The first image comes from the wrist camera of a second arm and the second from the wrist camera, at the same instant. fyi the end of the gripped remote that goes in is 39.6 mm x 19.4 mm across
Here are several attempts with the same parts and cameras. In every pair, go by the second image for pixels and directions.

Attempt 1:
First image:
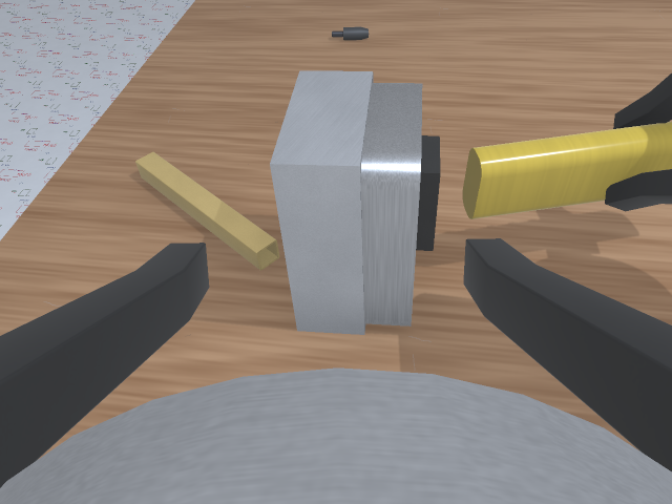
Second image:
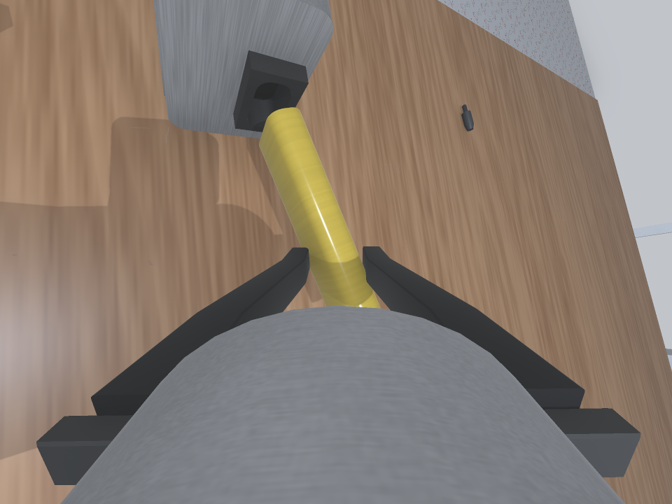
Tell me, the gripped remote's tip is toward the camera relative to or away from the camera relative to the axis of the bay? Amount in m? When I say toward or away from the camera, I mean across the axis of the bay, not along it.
Toward, 0.0047 m
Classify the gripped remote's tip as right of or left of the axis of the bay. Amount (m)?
Right, 0.0037 m
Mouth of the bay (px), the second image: [268, 107]
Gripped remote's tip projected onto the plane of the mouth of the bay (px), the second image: [274, 102]
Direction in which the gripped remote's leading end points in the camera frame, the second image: [-0.38, -0.92, -0.03]

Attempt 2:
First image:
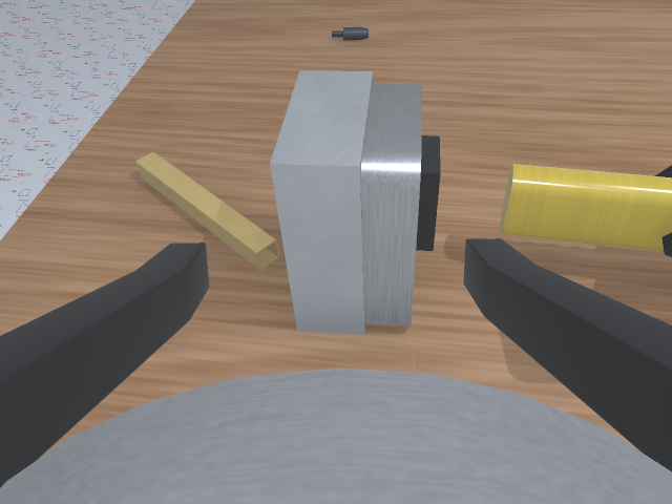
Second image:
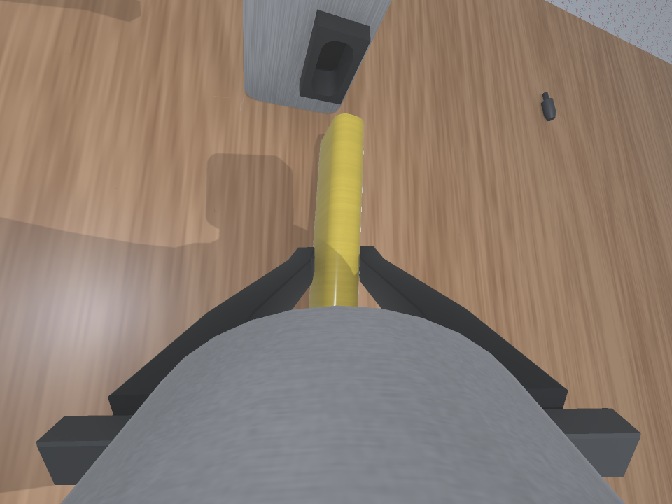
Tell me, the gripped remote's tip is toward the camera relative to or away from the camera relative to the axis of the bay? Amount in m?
Away, 0.0107 m
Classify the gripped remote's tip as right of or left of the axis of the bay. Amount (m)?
Right, 0.0043 m
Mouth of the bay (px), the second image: [331, 71]
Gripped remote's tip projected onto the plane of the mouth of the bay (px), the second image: [338, 84]
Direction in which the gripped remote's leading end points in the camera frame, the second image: [0.05, -0.98, 0.20]

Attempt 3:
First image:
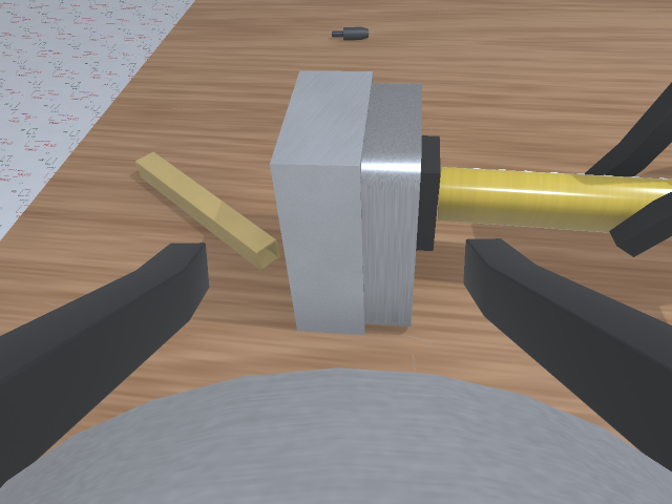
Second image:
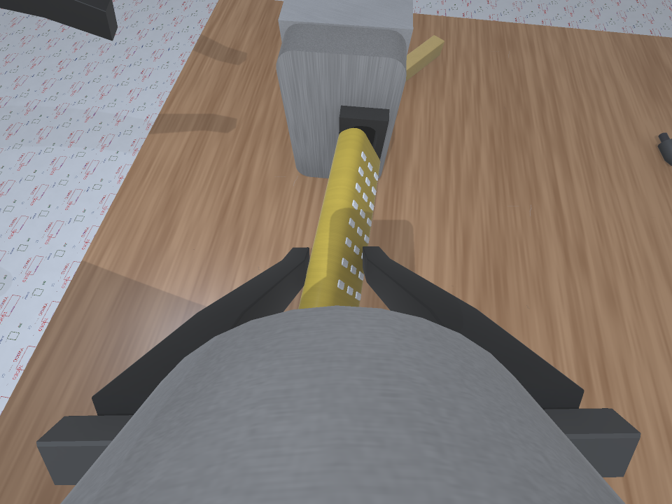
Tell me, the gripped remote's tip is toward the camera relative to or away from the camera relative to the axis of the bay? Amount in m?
Toward, 0.0001 m
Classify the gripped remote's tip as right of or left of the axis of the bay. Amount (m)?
0.0000 m
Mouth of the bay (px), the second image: [360, 149]
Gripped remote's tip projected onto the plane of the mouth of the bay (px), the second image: [360, 149]
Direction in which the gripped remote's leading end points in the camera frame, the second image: [0.18, -0.91, 0.38]
